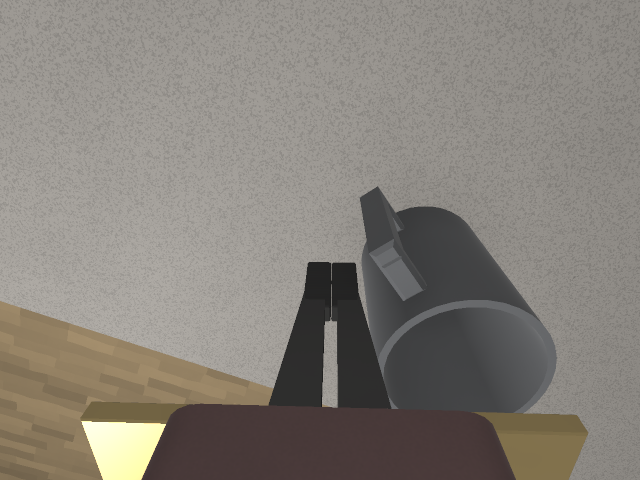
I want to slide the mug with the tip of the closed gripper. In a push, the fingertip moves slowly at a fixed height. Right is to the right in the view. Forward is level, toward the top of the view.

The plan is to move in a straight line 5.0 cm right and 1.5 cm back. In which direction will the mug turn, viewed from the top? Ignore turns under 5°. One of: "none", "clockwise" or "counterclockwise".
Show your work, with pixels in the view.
The push goes from [331, 268] to [435, 298].
In the view, it goes mostly right.
The center of mass is at [428, 290]. Projected to the push's height, it's at [440, 320].
The push's line passes above the center of mass.
Pushing right, above the center of mass, turns it clockwise.
Answer: clockwise
